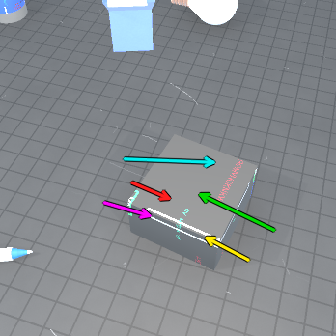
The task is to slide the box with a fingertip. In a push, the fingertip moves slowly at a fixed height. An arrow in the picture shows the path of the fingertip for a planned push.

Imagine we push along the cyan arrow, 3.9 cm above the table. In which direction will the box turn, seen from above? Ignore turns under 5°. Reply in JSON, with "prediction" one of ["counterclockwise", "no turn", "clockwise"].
{"prediction": "clockwise"}
